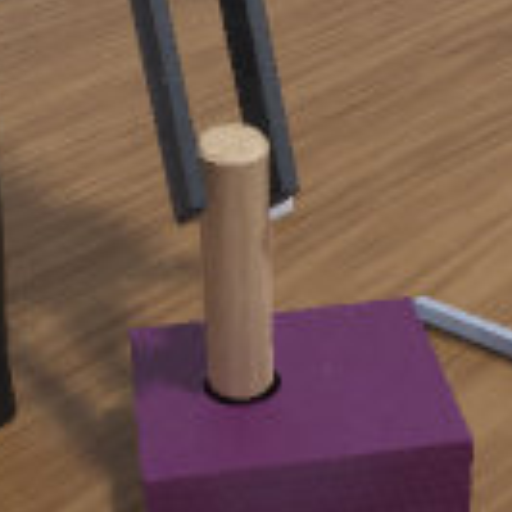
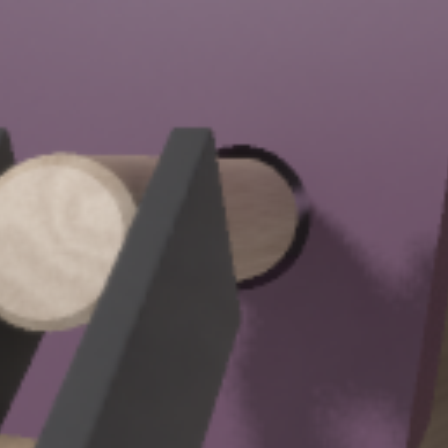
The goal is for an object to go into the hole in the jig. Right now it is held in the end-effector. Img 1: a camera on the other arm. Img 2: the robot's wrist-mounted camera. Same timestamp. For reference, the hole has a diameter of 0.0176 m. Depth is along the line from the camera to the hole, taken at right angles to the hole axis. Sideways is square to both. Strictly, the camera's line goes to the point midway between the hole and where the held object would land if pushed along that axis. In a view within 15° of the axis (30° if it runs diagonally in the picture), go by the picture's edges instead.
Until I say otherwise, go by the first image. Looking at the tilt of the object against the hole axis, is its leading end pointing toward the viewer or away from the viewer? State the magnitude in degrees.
7 degrees away
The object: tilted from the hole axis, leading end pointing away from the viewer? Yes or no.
yes
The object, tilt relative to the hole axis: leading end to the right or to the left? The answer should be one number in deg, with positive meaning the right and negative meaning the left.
-2
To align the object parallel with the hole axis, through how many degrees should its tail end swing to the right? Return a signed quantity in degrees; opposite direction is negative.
-2
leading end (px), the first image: (241, 380)
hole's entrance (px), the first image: (242, 383)
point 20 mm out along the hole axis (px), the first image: (235, 307)
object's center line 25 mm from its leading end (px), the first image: (237, 290)
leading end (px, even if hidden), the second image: (239, 218)
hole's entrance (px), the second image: (238, 217)
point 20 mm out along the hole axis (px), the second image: (192, 245)
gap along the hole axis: 0.09 cm
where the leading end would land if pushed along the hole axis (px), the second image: (241, 217)
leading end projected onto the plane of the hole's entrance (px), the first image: (241, 384)
